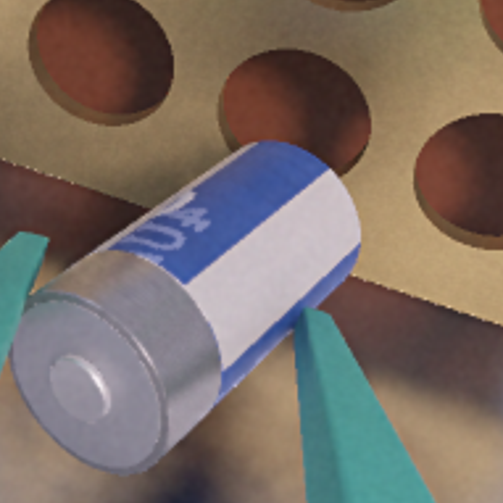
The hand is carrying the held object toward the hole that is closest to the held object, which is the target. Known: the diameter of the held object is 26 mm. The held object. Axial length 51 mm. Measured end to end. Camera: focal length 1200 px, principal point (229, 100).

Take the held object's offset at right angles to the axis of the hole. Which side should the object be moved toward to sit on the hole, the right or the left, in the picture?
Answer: left
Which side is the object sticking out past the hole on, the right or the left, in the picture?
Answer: right
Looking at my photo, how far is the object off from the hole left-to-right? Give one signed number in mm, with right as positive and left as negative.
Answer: +4.8 mm
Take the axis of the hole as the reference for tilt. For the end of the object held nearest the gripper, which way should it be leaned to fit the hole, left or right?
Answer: right
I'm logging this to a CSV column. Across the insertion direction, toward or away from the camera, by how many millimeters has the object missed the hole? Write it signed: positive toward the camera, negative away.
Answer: -4.6
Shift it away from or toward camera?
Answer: Toward
